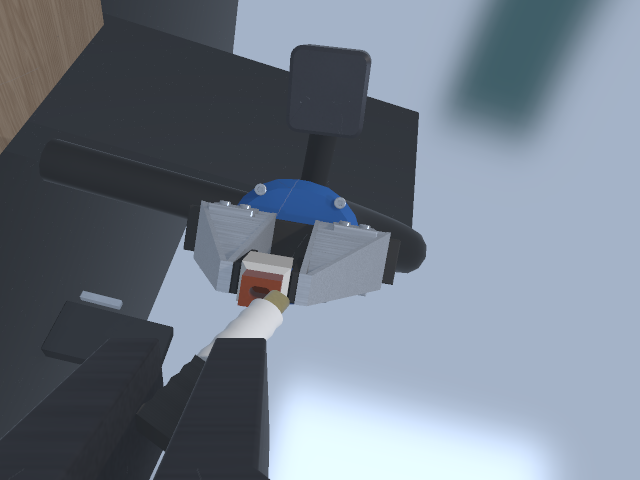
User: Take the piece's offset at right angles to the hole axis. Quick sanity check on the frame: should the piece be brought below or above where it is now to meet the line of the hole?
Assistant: Below
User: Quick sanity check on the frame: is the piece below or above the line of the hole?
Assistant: Above
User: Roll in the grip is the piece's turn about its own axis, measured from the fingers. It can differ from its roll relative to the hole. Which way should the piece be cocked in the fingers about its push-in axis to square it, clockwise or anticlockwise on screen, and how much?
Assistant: anticlockwise, 31°
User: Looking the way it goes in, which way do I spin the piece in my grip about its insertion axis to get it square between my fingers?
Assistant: Counterclockwise
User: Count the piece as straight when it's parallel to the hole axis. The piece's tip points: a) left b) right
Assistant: b
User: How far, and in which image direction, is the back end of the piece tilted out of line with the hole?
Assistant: 18° to the left
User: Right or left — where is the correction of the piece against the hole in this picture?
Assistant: Left
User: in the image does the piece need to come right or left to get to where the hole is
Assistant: left
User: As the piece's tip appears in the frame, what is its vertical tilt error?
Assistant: Tip tilted up
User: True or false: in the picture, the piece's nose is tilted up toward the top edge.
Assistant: True
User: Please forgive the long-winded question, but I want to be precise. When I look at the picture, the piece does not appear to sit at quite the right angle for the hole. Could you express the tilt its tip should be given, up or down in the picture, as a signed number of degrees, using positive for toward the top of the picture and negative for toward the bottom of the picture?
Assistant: -10°
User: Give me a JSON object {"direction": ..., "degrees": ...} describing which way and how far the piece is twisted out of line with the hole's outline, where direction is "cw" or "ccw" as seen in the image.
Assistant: {"direction": "cw", "degrees": 23}
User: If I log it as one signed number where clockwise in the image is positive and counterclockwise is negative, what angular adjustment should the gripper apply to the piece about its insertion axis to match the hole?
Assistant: -23°
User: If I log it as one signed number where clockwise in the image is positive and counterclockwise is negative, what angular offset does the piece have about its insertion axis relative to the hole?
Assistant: 23°
